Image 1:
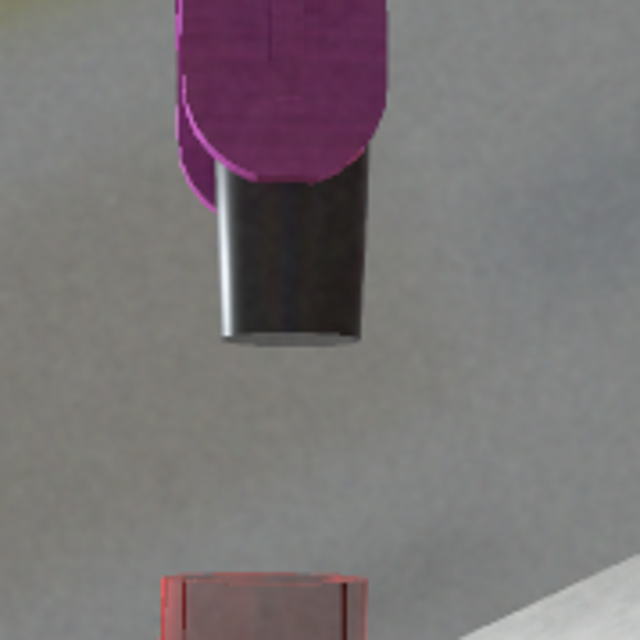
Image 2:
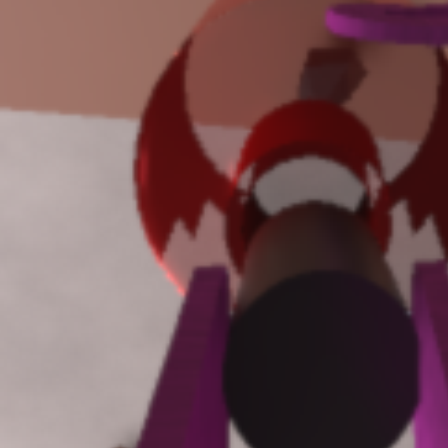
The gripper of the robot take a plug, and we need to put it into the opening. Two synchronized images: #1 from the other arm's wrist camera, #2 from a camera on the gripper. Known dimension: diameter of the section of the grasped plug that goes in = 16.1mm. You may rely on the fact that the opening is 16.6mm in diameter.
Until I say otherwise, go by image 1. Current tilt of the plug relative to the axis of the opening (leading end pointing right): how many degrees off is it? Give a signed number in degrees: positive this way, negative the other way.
-0.1
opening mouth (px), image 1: [264, 577]
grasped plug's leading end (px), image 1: [290, 340]
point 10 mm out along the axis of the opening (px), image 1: [266, 478]
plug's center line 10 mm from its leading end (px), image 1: [291, 246]
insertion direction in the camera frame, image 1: [-0.01, 0.98, -0.19]
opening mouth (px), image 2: [308, 225]
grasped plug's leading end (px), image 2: [314, 272]
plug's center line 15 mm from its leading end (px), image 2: [319, 327]
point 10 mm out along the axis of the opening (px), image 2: [307, 251]
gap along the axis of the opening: 24.3 mm
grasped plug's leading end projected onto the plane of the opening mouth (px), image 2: [314, 206]
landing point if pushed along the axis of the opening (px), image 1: [288, 578]
